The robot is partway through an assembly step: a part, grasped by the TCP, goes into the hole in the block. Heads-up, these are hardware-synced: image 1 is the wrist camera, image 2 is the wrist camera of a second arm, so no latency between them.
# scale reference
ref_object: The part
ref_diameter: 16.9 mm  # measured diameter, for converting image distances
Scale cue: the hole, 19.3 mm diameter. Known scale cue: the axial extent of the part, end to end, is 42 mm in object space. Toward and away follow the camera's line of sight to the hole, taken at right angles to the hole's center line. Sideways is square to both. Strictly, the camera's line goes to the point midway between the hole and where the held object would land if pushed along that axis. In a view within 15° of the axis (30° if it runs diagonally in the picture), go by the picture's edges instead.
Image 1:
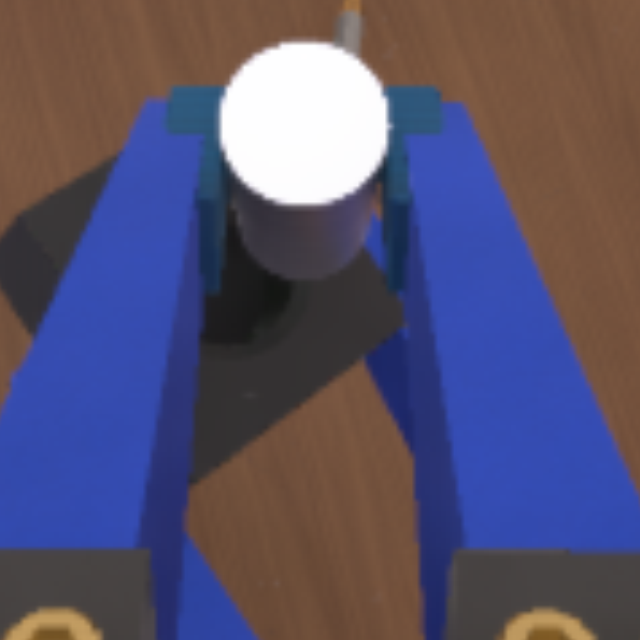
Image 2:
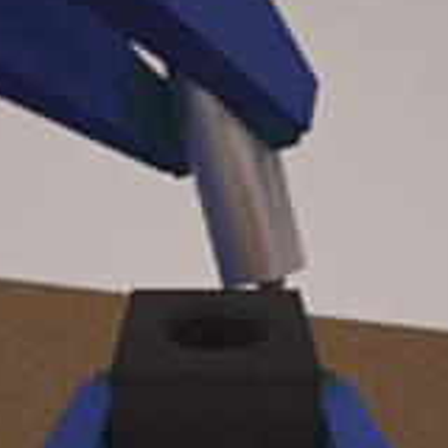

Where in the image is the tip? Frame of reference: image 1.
(303, 215)

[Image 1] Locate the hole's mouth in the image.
(229, 269)

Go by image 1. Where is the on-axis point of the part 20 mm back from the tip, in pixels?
(304, 176)

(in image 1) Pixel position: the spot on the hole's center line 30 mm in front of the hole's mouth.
(305, 226)

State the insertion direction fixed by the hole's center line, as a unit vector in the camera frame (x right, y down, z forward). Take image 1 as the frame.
[-0.34, 0.28, 0.90]

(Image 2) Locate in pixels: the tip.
(264, 275)

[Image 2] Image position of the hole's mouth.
(217, 325)

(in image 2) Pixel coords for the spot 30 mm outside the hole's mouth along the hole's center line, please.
(217, 171)

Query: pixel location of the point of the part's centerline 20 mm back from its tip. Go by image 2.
(238, 171)

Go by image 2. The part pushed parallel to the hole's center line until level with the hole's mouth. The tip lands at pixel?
(262, 323)

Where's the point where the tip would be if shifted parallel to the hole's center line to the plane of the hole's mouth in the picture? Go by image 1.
(278, 229)

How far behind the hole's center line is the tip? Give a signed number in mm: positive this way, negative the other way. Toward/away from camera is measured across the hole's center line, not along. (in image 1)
8.9

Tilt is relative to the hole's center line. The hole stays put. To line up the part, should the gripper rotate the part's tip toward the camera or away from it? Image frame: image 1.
Rotate the tip 16° toward the camera.

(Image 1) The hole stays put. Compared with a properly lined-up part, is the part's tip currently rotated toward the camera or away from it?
The tip is rotated 16° away from the camera.

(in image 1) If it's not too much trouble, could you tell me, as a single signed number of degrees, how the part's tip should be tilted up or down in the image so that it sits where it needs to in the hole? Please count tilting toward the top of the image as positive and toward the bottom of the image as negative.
+11°

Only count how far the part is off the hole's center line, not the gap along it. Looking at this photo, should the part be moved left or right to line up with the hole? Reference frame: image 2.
It should be moved left.

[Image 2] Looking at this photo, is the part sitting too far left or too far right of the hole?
It's sitting too far right.
